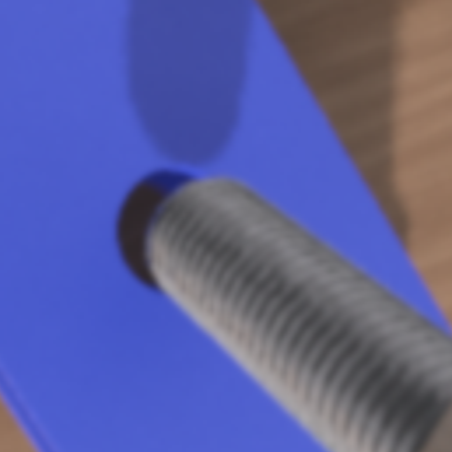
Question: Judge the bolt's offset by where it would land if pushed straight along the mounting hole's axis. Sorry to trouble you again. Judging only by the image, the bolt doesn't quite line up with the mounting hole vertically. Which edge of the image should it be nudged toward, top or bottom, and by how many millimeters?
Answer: Top, 1.3 mm

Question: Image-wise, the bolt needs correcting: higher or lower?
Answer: Higher

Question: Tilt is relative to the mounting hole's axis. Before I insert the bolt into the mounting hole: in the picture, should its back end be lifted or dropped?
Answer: Lifted

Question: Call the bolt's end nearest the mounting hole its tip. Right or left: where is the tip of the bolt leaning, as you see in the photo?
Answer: left

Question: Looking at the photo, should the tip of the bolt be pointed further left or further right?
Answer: It should be pointed further right.

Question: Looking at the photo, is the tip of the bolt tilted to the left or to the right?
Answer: To the left.
